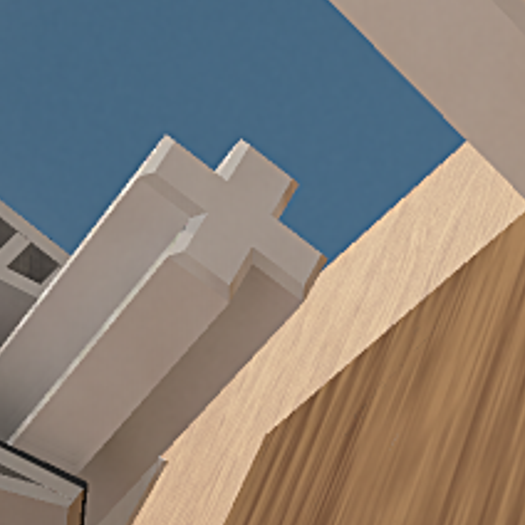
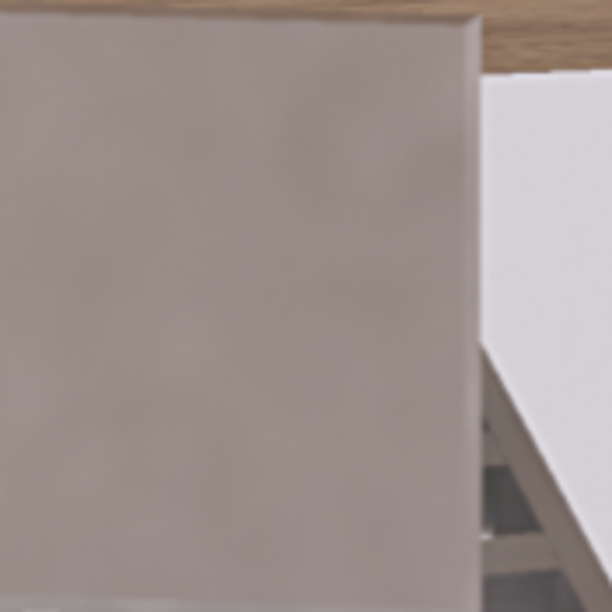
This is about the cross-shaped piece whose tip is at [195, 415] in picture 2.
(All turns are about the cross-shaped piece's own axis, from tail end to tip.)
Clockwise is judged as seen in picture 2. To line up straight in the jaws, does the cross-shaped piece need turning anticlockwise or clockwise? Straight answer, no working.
anticlockwise
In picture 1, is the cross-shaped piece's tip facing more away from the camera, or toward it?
toward
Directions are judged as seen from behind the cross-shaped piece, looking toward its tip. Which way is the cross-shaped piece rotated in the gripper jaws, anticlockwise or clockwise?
clockwise
